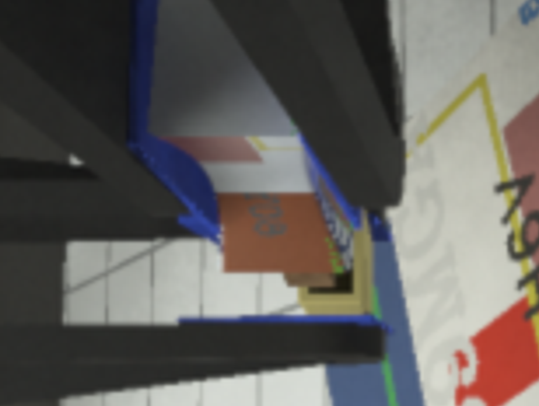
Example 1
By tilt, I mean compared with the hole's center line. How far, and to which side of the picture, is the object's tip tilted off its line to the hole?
3.9° to the right
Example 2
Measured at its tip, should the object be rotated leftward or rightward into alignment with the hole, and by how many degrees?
Leftward, 3.9°
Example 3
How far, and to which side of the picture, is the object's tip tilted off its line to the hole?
3.9° to the right
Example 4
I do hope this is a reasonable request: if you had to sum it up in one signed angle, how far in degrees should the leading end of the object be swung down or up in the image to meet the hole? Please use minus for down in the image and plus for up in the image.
+15.2°
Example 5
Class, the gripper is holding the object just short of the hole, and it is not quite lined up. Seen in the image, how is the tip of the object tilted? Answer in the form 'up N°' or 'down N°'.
down 15.2°
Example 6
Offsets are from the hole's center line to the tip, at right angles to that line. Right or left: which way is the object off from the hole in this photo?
It's off to the left.
